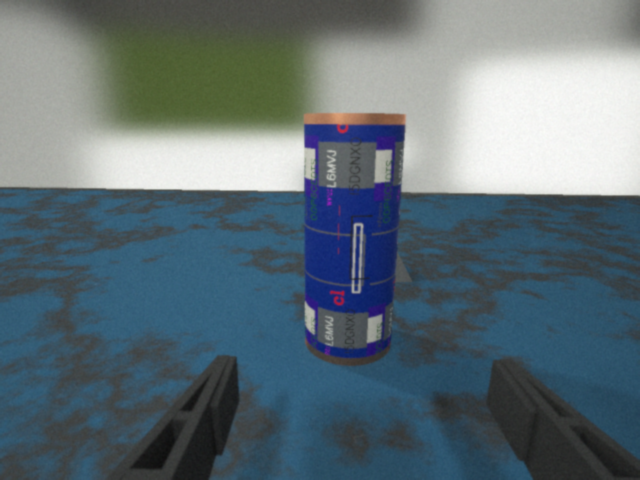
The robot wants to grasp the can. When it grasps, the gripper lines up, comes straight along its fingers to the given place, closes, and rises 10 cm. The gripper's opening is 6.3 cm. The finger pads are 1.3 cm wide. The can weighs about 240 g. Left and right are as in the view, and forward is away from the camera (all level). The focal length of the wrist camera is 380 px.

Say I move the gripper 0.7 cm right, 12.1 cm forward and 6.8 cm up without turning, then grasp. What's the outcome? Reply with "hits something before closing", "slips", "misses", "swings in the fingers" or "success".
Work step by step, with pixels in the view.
Open fingertips: (294, 112) and (419, 113)
Their height above the table: 13.5 cm
Way in: clear.
The fingers overlap it by 2.0 cm from their tips.
Width at the pads: 5.0 cm
Once gripped, the pads press on it about 15° from head-on.
Weight: about 240 g
Center of mass: (350, 237)
The pads can hold that.
Answer: success

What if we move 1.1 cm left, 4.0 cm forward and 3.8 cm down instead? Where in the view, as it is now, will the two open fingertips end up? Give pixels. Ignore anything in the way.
(235, 396) and (401, 399)

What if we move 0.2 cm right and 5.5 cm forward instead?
(272, 289) and (434, 290)

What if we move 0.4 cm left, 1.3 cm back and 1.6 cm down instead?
(212, 469) and (483, 473)

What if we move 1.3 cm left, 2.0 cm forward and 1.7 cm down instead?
(212, 384) and (412, 387)

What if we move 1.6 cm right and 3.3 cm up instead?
(300, 255) and (578, 258)

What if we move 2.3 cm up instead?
(233, 295) and (501, 298)

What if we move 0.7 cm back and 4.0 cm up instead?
(218, 235) and (528, 237)

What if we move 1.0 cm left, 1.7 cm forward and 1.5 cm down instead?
(218, 384) and (424, 387)
